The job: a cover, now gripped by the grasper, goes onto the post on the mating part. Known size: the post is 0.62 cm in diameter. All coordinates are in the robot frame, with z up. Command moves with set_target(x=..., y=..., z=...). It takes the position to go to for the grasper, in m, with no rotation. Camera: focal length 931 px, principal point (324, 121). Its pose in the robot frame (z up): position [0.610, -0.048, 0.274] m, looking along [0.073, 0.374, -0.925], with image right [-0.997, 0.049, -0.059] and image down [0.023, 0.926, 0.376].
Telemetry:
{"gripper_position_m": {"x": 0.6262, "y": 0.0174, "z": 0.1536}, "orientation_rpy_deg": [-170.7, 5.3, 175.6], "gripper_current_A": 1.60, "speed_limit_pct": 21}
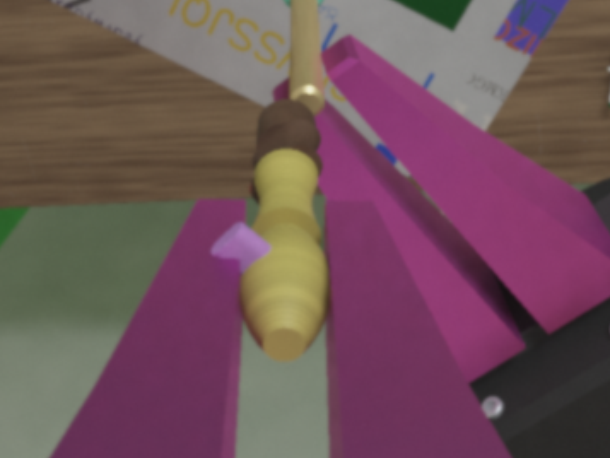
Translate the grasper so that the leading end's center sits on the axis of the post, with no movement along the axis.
set_target(x=0.6223, y=0.0137, z=0.1535)
